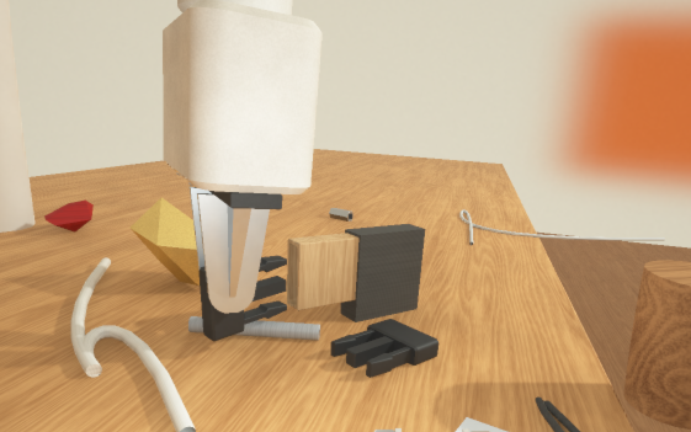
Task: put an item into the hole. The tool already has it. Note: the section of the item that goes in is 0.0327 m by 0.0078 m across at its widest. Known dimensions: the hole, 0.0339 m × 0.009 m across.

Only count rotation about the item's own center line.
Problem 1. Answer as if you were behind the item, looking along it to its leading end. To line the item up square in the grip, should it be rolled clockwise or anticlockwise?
anticlockwise
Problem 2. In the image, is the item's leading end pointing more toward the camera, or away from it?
away
